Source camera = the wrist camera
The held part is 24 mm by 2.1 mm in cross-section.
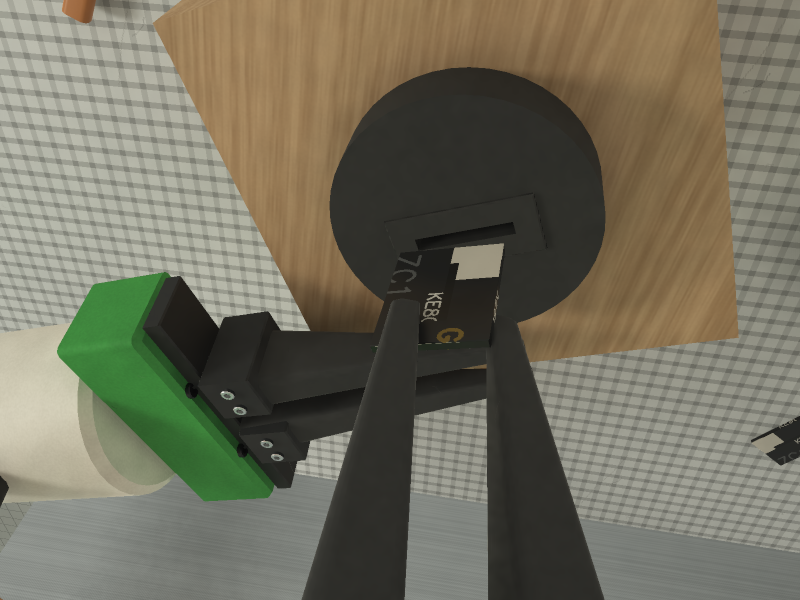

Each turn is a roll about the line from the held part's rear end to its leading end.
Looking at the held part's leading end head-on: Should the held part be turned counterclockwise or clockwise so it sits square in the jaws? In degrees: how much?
23° counterclockwise

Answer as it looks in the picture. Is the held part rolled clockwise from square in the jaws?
No
